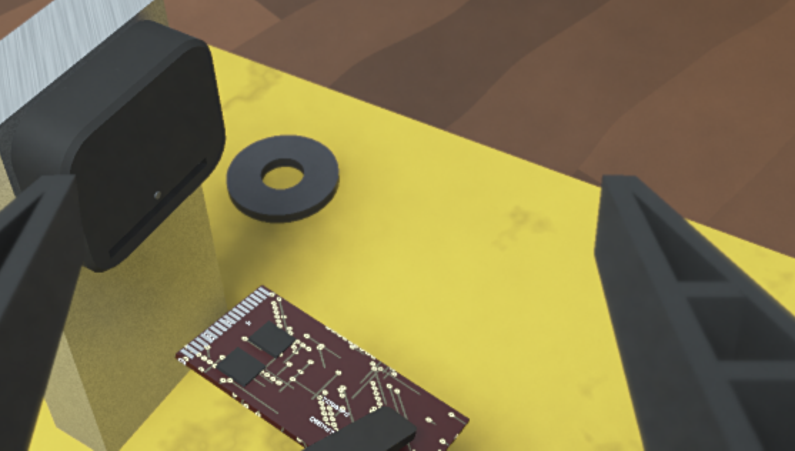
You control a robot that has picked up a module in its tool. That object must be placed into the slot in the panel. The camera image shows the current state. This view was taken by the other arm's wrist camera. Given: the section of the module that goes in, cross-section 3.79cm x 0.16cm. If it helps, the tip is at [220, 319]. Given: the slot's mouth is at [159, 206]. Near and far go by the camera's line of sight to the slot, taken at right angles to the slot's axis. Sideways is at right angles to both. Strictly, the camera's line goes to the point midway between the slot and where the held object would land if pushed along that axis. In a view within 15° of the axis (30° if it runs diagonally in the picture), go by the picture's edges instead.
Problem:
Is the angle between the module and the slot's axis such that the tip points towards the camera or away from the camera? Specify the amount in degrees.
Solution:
8 deg towards
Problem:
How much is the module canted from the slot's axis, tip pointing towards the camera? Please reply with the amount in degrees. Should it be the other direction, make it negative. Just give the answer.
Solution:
8
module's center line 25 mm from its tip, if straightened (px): [298, 359]
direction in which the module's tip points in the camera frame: [-0.82, -0.47, 0.33]
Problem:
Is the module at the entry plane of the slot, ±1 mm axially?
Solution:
no
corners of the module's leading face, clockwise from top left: [175, 352], [261, 284], [260, 288], [174, 357]
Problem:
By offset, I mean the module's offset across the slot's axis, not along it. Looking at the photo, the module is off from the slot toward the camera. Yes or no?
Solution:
No
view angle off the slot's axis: 57 deg
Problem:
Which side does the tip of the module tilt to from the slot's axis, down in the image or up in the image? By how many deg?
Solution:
6 deg up
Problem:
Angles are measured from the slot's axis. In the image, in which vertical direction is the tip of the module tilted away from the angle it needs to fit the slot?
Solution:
Up
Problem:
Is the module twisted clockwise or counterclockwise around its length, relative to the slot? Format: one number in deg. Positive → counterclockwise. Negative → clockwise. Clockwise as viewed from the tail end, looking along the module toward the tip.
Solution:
-19
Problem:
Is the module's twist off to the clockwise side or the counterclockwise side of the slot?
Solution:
clockwise
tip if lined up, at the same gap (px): [232, 241]
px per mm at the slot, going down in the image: 3.8
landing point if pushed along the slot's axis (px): [150, 282]
